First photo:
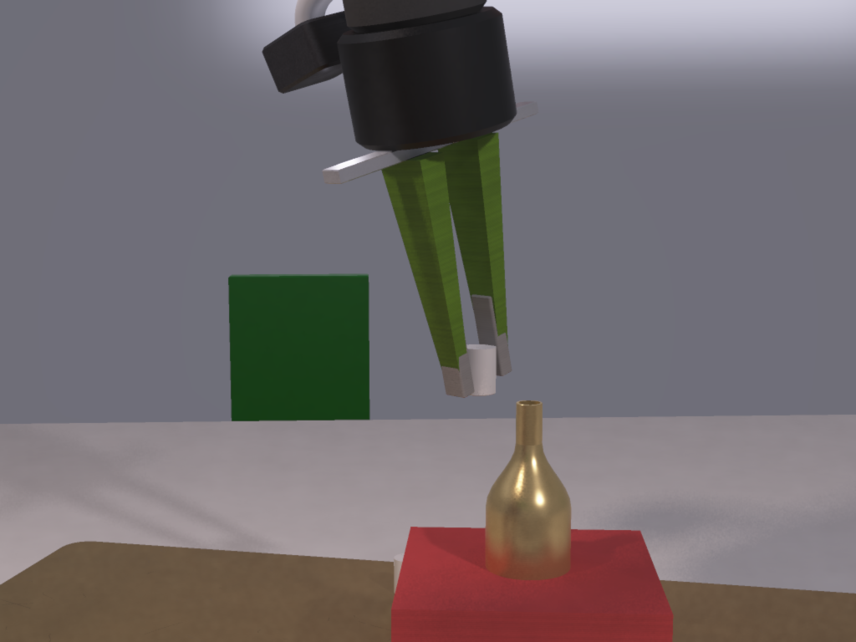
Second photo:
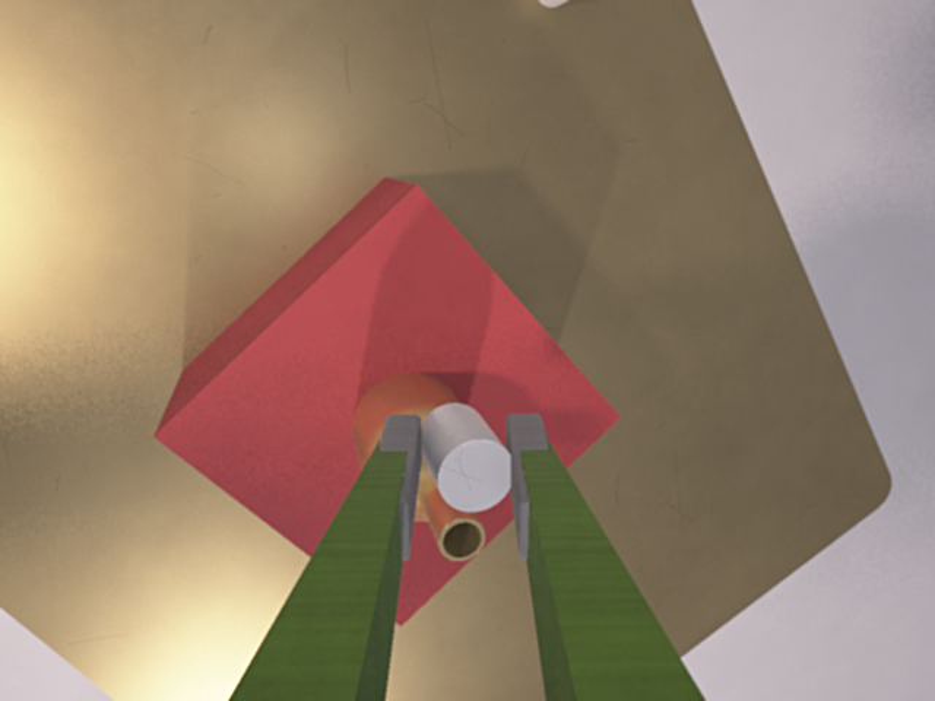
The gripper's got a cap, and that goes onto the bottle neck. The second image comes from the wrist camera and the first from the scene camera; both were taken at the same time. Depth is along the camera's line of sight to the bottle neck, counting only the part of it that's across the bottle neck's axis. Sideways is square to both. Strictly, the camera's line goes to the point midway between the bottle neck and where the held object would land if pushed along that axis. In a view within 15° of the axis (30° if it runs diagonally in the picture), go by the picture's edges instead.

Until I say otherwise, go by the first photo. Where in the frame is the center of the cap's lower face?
[478, 392]
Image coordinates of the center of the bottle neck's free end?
[529, 402]
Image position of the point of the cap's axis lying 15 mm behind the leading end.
[478, 361]
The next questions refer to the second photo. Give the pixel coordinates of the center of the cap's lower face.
[451, 435]
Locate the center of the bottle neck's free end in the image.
[462, 540]
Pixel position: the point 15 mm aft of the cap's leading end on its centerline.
[468, 462]
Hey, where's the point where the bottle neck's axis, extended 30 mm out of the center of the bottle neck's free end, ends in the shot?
[497, 614]
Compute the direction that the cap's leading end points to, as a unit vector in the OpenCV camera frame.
[-0.26, -0.28, 0.92]
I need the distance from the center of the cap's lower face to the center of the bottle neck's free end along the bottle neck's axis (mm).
1.1
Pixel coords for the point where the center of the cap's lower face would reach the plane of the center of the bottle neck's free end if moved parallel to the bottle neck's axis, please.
[450, 433]
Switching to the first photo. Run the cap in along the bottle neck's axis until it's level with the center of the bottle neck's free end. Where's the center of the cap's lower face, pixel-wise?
[478, 395]
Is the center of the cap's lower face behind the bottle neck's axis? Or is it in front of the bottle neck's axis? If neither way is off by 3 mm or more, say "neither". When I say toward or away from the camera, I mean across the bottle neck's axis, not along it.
behind
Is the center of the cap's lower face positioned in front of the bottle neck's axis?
no
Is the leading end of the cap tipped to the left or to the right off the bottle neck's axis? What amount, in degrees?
0°
